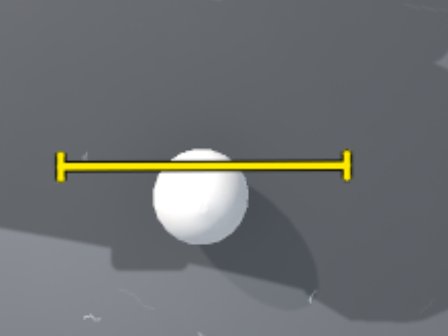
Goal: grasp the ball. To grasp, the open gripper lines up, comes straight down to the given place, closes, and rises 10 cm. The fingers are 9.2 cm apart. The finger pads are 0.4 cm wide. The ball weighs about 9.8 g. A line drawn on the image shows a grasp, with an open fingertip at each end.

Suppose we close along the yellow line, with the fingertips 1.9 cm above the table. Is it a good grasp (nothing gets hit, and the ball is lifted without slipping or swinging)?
No.
